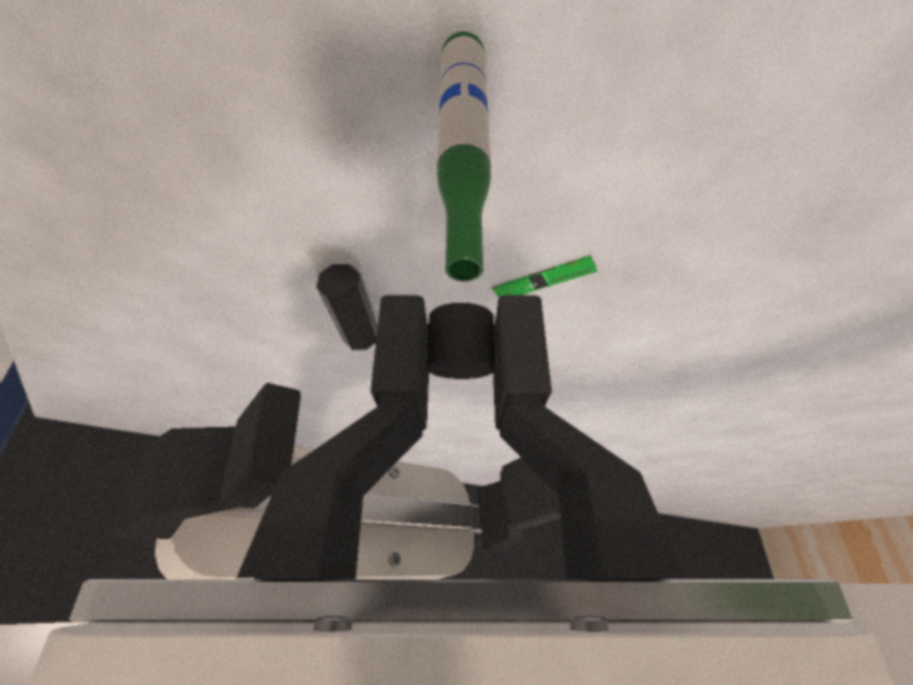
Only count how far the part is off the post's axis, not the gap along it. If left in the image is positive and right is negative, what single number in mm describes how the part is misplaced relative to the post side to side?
+0.8 mm

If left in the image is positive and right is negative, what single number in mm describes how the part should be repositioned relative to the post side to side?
-0.8 mm

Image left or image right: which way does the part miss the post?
Image left

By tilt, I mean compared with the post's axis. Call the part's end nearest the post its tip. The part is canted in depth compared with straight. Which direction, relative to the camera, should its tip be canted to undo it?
Away from the camera

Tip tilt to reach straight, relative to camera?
9° away from the camera.

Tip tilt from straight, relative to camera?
9° toward the camera.
